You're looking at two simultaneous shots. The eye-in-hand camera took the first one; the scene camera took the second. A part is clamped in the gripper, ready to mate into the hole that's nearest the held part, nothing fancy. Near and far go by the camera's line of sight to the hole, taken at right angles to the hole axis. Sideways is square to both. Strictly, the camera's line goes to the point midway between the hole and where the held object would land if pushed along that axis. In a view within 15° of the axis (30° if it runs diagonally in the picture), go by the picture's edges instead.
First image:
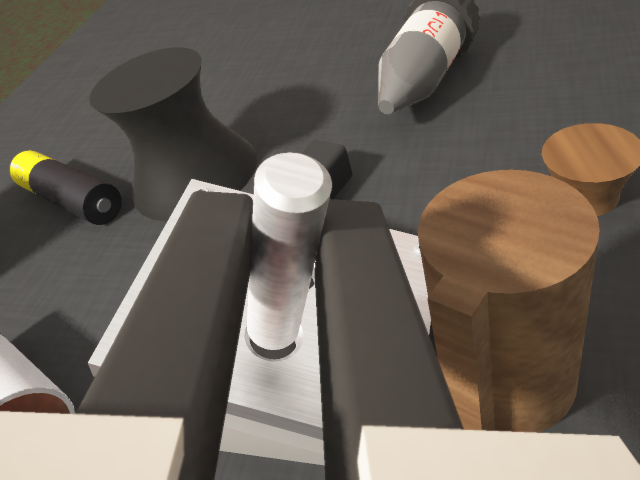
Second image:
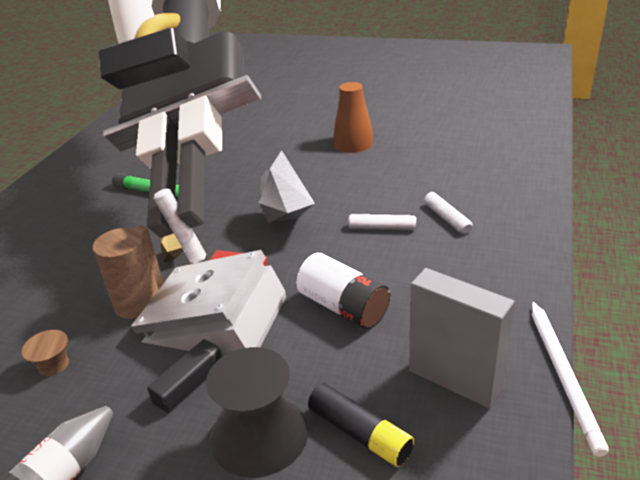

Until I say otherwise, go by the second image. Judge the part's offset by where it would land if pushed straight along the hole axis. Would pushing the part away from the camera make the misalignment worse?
Yes
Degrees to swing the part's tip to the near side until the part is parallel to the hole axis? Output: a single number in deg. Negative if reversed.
-5
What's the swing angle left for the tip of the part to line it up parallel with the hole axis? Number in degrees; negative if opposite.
-2
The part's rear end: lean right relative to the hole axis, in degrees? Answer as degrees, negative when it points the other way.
2
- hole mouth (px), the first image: (274, 334)
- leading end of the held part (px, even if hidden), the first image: (272, 328)
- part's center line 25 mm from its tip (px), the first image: (280, 275)
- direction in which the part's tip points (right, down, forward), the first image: [-0.13, 0.56, 0.82]
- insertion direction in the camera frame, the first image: [-0.11, 0.64, 0.76]
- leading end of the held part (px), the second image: (199, 259)
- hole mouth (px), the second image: (204, 276)
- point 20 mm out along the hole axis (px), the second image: (190, 254)
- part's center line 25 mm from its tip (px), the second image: (182, 230)
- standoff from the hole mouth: 11.5 mm
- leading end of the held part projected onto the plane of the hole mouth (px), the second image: (206, 272)
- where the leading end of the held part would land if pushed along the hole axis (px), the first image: (270, 351)
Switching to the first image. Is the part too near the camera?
Yes
